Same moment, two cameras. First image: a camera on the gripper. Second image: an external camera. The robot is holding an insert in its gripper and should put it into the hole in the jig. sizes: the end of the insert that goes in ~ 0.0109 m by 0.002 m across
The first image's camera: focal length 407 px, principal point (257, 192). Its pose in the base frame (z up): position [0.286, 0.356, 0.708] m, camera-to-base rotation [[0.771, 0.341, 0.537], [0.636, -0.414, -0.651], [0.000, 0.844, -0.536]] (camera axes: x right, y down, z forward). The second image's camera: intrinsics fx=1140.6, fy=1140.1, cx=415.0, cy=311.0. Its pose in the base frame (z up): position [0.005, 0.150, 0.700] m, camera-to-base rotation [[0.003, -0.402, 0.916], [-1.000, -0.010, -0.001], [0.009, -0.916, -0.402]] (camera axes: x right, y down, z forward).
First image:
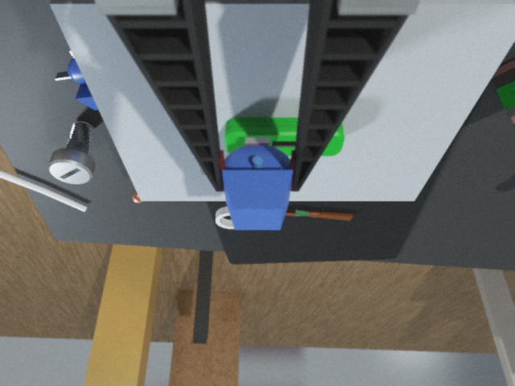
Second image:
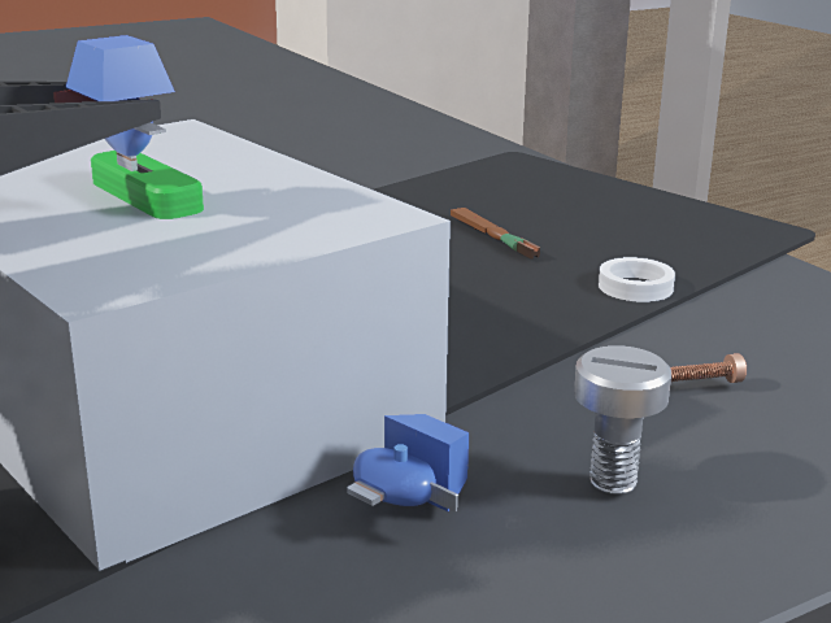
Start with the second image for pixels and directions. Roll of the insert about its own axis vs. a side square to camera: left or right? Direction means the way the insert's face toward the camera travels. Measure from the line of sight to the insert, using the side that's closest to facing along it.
right
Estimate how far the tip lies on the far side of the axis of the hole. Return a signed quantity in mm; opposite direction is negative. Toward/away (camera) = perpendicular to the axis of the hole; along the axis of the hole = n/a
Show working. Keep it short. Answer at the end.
The second image: tip at (127, 167), hole at (138, 167)
The first image: tip at (257, 138), hole at (286, 144)
Let g be the gap along the axis, d the offset away from the second image's camera, and s the offset to the right in the second image
s ≈ -3.8 mm
In the second image it looks 0.4 mm out along the axis: 0.96 g + 0.28 d = 0.4
In the first image it looks -12.8 mm across the axis (right is positive): 0.86 d - 0.5 s = -12.8
Solving: g = 5.4 mm, d = -17.1 mm
=> -17.1
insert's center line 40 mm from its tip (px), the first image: (257, 216)
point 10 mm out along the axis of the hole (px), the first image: (287, 161)
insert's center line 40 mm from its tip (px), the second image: (115, 47)
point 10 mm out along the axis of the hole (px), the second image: (136, 140)
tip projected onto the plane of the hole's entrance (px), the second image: (128, 182)
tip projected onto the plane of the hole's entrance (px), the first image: (257, 129)
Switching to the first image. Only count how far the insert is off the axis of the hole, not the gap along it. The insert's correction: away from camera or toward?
Away from the camera.
